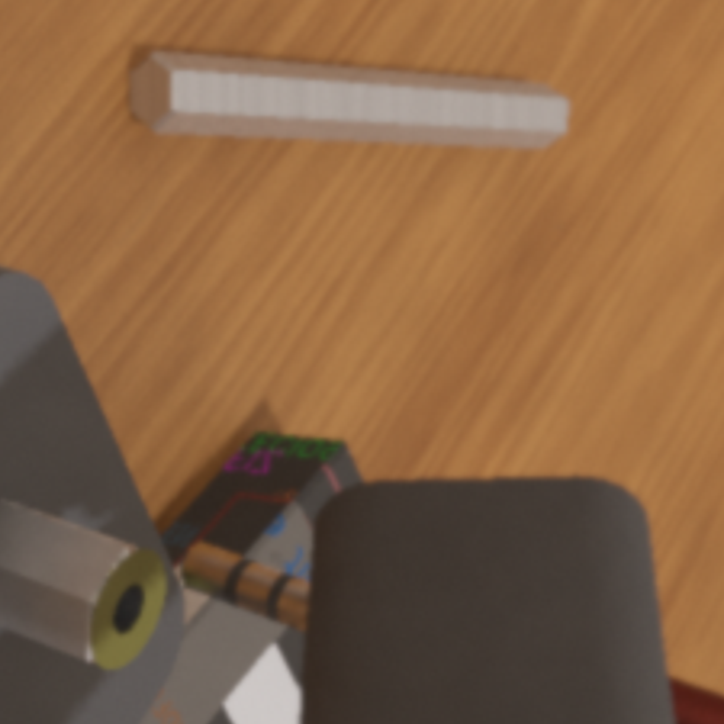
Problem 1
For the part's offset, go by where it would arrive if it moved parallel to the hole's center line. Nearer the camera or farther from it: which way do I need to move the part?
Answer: Nearer the camera.
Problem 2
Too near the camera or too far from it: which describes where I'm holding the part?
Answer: Too far from it.
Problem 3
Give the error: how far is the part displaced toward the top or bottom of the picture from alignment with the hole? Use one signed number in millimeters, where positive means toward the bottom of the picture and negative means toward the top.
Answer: -4.6 mm
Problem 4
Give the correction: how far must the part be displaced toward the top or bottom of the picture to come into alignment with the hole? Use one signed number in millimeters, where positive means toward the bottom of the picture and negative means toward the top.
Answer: +4.6 mm
